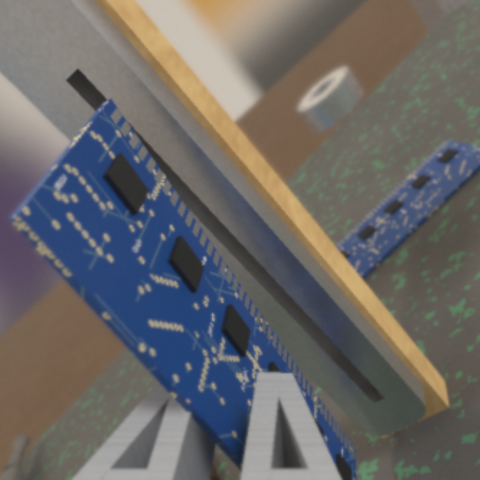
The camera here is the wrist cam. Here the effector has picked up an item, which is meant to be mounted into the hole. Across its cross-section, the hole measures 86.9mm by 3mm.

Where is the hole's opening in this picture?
[257, 270]
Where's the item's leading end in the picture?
[258, 315]
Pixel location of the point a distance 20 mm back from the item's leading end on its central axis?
[246, 386]
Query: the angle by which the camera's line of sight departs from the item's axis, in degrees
36.4
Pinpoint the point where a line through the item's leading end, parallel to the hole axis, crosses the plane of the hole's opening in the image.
[262, 289]
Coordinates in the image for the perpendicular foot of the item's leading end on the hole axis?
[252, 296]
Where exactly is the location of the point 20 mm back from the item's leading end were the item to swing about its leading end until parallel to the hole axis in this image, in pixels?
[245, 387]
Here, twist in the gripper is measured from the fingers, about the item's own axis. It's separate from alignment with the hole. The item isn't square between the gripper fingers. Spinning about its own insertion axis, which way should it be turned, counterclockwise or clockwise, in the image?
clockwise
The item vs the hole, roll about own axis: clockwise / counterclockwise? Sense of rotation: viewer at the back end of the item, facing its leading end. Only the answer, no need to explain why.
Clockwise
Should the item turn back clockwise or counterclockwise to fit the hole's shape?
counterclockwise
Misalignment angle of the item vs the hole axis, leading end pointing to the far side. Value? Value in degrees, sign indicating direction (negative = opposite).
0.8
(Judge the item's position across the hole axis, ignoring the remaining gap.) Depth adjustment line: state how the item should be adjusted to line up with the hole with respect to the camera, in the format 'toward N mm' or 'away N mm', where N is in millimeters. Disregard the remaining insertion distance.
toward 4.1 mm
